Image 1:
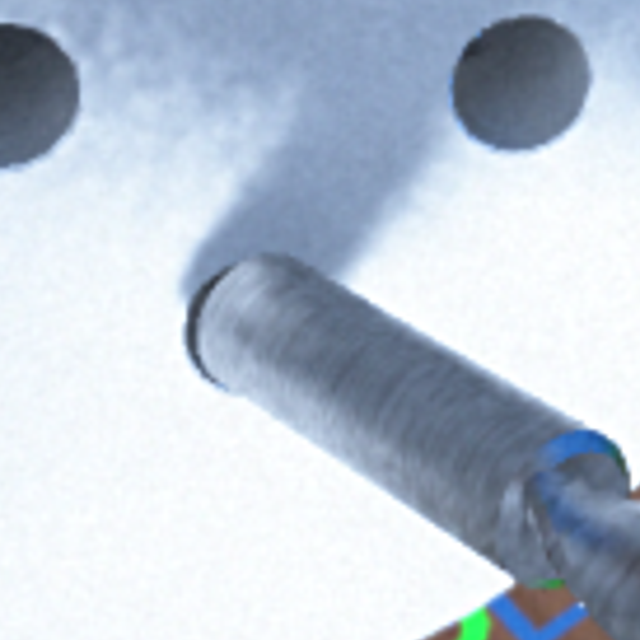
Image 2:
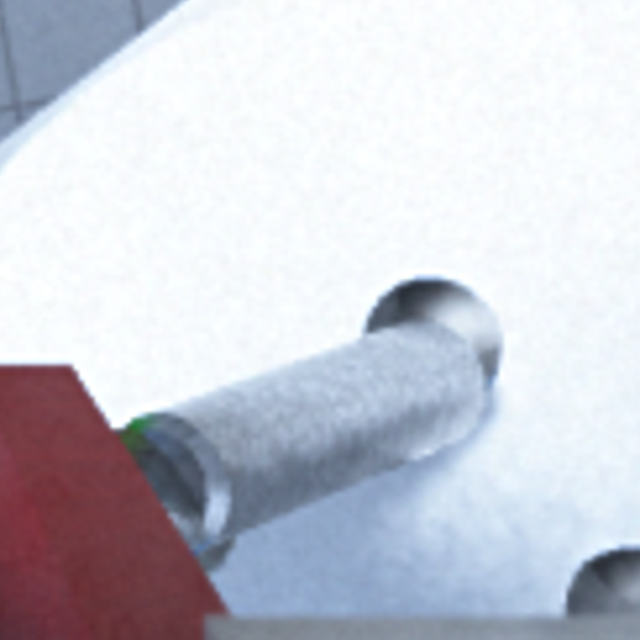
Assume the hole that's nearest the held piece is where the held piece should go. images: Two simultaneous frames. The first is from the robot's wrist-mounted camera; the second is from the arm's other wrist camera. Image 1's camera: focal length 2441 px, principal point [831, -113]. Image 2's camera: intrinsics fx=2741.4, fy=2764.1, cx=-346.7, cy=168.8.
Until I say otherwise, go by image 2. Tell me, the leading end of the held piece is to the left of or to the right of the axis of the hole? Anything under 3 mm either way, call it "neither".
neither
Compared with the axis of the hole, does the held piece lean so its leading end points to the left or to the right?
Right
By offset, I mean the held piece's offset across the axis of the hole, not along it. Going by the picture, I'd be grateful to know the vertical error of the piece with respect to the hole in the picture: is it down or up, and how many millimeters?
Down, 1.8 mm
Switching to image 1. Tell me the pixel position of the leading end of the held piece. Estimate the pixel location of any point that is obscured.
[254, 317]
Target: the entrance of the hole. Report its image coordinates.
[259, 329]
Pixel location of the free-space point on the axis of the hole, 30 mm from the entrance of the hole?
[354, 603]
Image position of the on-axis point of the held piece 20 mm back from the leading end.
[453, 440]
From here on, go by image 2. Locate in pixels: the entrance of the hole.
[430, 344]
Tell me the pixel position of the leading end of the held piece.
[433, 380]
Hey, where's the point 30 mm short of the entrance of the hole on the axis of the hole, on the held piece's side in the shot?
[359, 456]
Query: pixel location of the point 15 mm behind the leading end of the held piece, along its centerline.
[306, 429]
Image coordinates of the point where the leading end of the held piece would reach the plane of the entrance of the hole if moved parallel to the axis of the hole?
[437, 373]
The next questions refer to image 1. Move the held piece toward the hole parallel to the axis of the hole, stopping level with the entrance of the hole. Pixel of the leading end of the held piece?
[248, 301]
